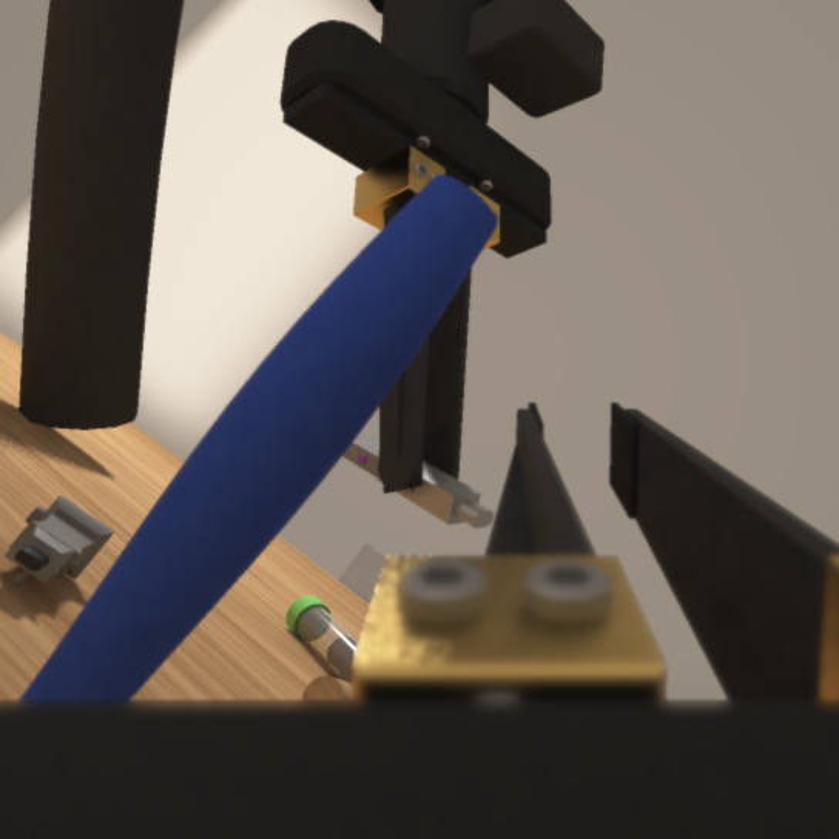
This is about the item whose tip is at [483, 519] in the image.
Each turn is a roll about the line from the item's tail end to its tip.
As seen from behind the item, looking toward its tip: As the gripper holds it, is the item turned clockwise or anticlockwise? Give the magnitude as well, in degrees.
clockwise, 17 deg
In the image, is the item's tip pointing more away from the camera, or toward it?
toward
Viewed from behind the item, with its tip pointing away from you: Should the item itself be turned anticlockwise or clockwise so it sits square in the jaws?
anticlockwise
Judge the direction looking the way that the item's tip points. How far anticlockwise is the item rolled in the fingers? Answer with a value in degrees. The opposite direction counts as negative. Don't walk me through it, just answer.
-17
